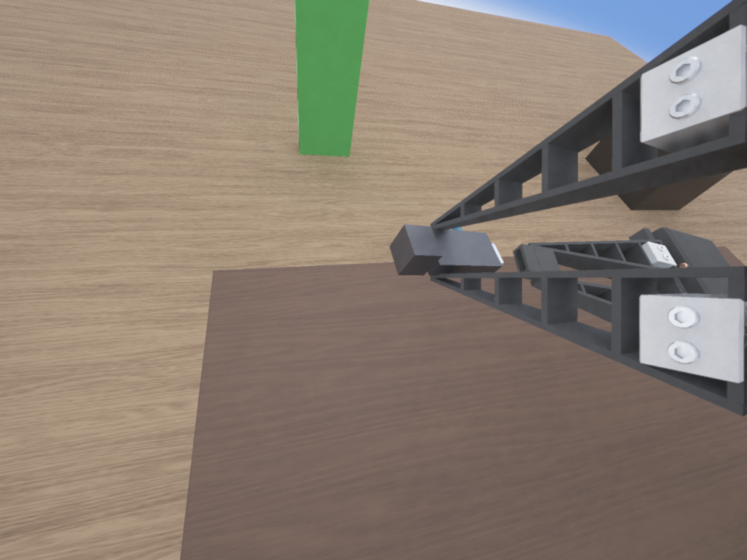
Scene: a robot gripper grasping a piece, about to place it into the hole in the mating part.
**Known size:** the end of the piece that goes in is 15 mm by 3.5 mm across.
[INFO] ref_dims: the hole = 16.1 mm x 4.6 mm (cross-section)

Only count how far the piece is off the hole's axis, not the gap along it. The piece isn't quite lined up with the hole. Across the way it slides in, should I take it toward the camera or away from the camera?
toward

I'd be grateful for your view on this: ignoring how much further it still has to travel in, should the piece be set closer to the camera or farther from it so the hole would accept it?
closer

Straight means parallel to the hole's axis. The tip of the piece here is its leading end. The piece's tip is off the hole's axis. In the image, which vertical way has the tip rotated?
Up

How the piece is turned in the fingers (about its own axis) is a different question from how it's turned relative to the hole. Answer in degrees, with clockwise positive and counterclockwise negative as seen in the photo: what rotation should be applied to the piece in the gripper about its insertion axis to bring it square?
+31°

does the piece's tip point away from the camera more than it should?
yes

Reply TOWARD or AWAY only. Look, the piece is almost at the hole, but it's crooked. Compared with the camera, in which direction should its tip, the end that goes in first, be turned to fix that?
TOWARD
